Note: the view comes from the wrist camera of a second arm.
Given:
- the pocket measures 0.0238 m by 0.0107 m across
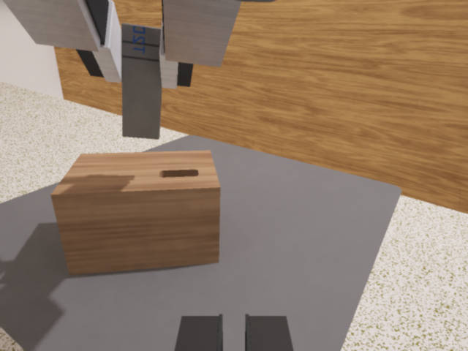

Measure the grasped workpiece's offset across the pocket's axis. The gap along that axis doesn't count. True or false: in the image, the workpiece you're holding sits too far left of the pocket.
True
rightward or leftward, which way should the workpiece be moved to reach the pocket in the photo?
rightward
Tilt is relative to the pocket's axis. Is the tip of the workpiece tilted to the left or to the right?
The tip is tilted to the left.
